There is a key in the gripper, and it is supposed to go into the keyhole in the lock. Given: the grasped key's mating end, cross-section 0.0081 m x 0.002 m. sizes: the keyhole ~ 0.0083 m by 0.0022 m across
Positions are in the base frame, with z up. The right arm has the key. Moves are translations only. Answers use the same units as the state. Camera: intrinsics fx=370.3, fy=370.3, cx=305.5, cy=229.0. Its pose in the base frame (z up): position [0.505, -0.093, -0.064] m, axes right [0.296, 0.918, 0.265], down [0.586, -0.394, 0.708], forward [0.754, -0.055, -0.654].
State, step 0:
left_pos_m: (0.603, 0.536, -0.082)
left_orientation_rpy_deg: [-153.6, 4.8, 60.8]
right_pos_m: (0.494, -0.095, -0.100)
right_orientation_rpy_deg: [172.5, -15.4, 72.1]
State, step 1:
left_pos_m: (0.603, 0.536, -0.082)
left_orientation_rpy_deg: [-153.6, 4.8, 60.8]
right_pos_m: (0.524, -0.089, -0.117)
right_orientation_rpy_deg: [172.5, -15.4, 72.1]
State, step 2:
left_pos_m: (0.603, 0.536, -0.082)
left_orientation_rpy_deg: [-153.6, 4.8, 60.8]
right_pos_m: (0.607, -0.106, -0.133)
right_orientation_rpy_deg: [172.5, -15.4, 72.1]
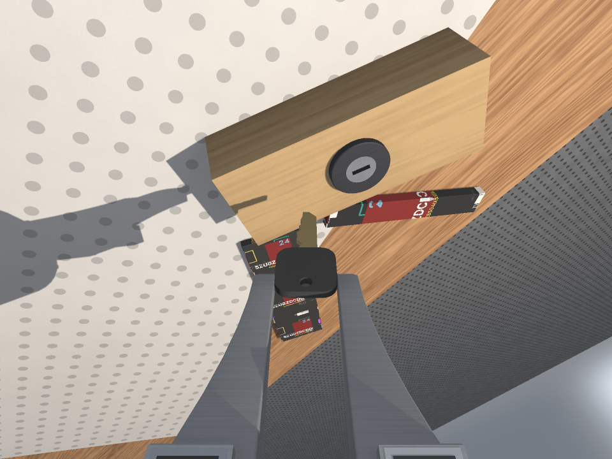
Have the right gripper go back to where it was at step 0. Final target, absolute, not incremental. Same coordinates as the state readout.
(0.494, -0.095, -0.100)
